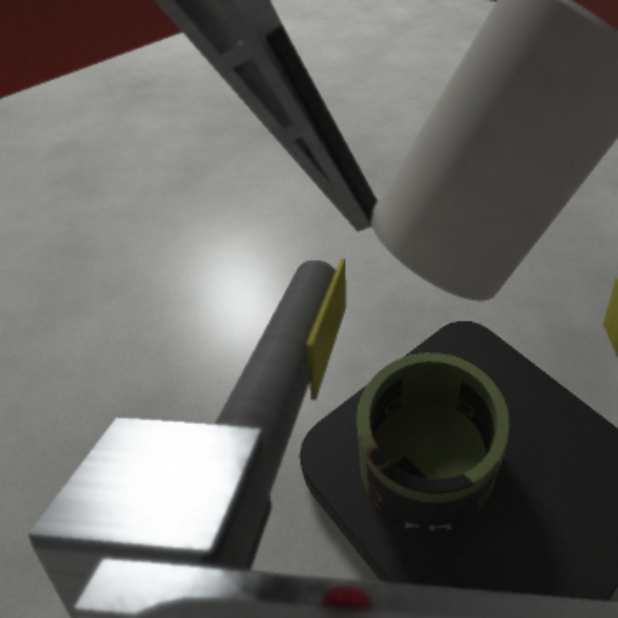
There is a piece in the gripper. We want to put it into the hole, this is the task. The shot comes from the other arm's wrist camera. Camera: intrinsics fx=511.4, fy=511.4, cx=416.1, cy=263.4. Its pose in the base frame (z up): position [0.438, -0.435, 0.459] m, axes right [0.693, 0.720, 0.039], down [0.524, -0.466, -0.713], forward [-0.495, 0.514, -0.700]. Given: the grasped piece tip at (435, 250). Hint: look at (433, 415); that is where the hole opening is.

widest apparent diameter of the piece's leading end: 149 px
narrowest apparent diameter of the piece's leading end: 54 px
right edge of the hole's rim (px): (497, 422)
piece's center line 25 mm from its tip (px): (502, 152)
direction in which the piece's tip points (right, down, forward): [-0.51, 0.76, 0.40]
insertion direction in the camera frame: [-0.04, 0.71, 0.70]
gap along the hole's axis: 45.6 mm
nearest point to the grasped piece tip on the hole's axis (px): (447, 298)
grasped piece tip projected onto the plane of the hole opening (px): (425, 369)

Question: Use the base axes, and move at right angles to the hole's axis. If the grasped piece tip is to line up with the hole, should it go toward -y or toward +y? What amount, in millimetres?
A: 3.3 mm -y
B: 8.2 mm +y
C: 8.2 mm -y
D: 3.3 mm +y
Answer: C

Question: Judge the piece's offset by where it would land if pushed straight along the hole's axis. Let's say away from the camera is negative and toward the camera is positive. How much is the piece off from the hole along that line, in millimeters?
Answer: -13.6 mm

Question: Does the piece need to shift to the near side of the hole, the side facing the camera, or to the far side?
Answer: near

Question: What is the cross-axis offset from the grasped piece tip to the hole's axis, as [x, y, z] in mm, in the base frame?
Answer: [11.4, -8.2, 0.0]

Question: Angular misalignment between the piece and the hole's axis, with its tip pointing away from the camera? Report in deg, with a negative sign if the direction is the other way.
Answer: -19

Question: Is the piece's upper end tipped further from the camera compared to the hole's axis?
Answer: yes

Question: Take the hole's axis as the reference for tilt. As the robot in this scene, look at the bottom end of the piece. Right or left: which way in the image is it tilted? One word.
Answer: left

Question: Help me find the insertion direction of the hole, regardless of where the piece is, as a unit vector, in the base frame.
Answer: [0.00, 0.00, -1.00]

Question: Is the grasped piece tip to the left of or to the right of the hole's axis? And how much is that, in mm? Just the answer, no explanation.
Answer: 3.5 mm left

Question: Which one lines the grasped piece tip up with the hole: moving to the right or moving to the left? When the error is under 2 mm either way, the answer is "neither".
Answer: right
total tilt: 33 degrees
